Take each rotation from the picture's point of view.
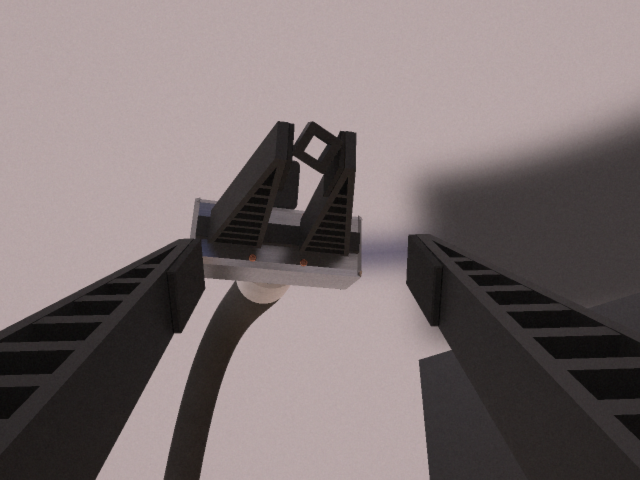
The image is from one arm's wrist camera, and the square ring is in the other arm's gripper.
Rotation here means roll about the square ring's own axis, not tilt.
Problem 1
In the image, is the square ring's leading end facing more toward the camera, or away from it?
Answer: toward
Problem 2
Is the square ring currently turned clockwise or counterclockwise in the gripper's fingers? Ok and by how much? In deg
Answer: clockwise, 25°
